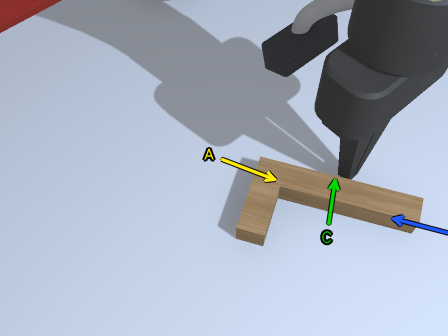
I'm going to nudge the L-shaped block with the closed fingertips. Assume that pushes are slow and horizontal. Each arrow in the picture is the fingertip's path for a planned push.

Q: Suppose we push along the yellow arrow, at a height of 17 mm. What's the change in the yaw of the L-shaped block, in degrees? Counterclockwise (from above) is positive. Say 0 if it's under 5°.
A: 0
